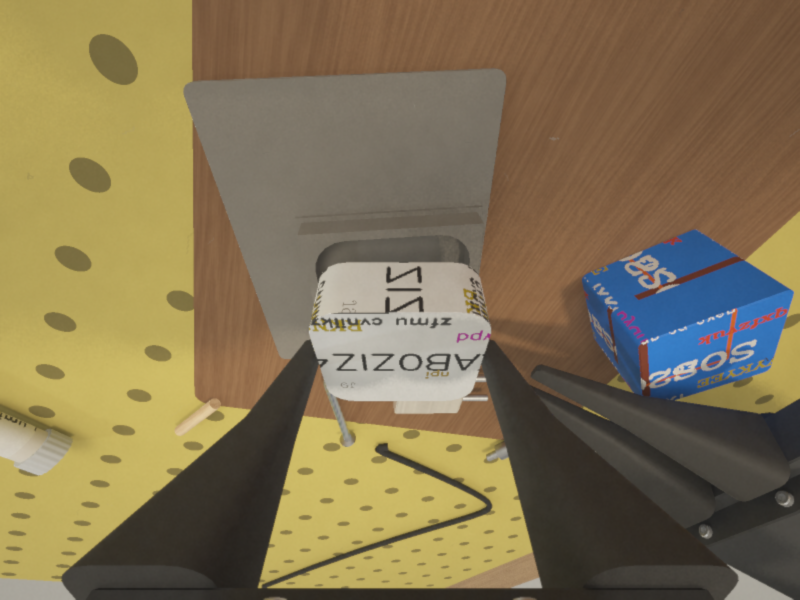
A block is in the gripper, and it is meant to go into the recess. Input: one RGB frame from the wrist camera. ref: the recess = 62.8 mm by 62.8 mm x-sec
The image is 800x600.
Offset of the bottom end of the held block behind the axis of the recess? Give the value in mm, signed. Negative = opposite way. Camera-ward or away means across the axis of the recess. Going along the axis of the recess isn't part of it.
-4.3

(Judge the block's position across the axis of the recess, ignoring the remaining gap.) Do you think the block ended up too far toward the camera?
Yes

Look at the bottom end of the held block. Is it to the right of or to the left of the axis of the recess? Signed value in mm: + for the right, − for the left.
1.2

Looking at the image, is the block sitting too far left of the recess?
No

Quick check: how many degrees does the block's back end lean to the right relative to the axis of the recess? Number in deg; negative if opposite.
-5.4

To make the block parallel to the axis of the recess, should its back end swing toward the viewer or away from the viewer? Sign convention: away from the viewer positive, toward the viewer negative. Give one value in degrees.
-8.6

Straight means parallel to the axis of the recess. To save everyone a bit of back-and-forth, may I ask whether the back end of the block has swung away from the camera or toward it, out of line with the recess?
Away

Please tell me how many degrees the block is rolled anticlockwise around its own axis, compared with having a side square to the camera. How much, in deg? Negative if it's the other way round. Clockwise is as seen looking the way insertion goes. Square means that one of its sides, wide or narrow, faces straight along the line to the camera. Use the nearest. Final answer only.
0.0

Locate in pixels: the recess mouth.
(395,301)

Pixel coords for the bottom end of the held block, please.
(400,316)

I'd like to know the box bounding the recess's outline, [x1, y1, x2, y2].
[309, 232, 473, 355]

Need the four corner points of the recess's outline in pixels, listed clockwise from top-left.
(309,243), (473,232), (460,345), (333,355)

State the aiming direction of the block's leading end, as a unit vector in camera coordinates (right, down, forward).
[0.00, -0.74, 0.67]

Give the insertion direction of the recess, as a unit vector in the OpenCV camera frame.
[-0.08, -0.63, 0.77]

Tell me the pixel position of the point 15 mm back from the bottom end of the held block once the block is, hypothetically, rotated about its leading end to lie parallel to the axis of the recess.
(403,343)

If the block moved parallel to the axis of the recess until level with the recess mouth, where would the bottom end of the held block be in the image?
(397,293)

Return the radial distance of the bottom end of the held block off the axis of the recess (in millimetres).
4.5
